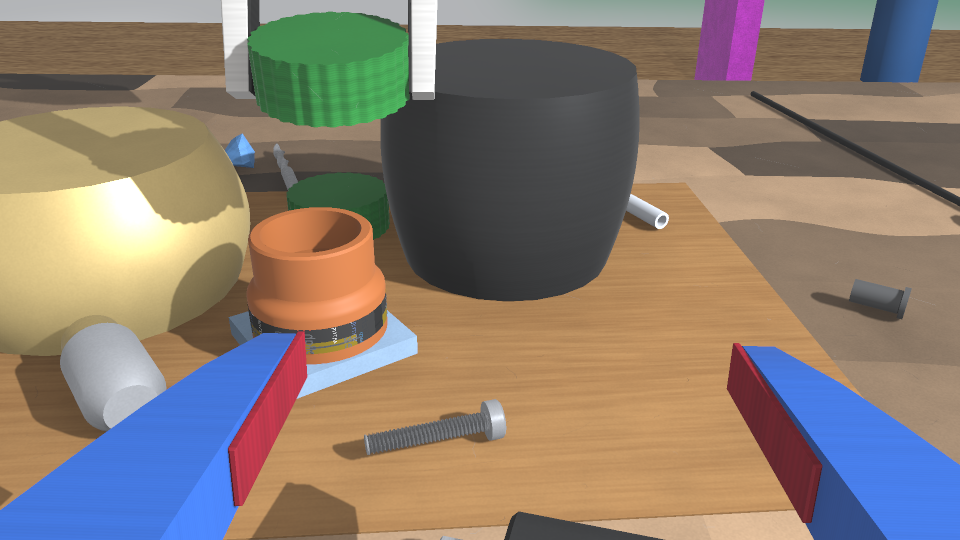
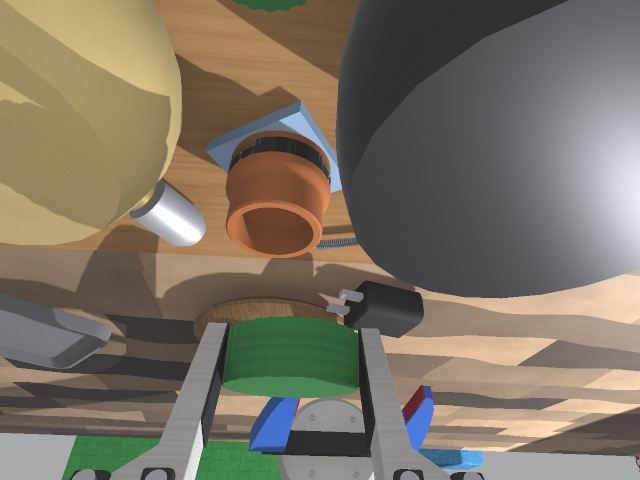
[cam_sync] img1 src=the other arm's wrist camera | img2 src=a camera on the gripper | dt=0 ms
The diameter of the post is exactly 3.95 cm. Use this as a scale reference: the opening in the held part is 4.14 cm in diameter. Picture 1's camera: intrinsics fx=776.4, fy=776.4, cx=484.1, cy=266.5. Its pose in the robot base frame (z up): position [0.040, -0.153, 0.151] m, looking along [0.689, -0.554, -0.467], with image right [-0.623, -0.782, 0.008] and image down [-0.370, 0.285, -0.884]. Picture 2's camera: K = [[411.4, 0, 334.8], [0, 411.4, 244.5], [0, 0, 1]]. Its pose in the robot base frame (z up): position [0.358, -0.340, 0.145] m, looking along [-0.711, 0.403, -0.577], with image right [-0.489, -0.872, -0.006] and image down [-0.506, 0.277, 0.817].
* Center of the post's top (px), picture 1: (310,230)

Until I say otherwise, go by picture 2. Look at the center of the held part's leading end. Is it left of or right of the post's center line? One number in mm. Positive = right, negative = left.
11.1
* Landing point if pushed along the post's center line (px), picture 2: (301,235)
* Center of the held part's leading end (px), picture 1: (334,94)
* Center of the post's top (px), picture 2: (274,232)
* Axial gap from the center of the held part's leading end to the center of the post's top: 44.3 mm
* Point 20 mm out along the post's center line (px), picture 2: (269,274)
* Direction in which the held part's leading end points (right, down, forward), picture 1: [-0.02, 0.82, 0.58]

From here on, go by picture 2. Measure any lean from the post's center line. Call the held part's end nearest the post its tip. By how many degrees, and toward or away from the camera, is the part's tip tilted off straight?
7.4 degrees, toward the camera.

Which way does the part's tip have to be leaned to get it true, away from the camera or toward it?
Away

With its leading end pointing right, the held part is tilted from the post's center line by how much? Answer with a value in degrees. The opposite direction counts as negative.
-0.7
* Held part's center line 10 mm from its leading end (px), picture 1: (331,62)
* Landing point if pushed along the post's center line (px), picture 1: (345,230)
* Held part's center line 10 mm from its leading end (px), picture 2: (292,365)
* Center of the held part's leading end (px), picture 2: (294,336)
